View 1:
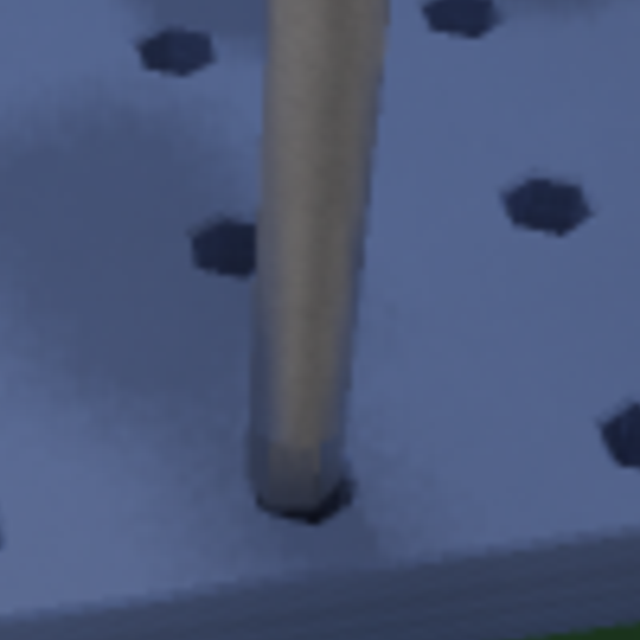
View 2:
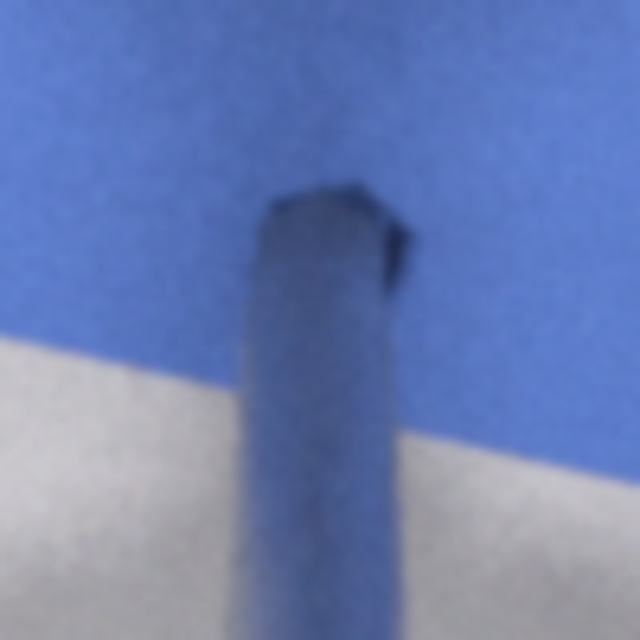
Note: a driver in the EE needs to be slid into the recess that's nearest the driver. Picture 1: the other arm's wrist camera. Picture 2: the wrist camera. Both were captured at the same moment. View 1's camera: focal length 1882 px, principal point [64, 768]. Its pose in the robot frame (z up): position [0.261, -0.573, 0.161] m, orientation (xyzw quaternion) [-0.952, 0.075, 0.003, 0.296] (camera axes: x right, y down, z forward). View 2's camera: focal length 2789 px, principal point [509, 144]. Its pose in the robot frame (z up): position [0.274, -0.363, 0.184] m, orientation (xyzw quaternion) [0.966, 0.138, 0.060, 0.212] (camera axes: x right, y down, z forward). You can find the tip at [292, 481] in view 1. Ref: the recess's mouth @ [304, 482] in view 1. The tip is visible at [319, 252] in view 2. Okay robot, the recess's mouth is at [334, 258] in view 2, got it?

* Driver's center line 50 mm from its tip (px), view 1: [325, 48]
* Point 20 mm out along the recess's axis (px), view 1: [316, 334]
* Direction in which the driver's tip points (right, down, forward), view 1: [0.05, 0.56, 0.82]
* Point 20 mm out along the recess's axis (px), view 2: [335, 412]
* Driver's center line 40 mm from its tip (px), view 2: [316, 597]
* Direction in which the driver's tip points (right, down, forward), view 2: [-0.06, -0.43, 0.90]
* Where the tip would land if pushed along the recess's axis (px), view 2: [319, 251]
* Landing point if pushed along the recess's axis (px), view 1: [292, 482]
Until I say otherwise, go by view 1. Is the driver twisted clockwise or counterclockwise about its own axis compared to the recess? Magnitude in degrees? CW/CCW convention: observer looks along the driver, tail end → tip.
Counterclockwise, 15°
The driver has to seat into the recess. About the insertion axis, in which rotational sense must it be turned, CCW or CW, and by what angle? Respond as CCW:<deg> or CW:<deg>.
CW:15
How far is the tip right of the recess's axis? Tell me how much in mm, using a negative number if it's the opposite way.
-1.1
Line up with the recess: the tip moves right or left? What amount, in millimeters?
Right, 1.1 mm
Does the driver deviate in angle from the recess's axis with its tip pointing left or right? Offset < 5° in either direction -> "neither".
neither
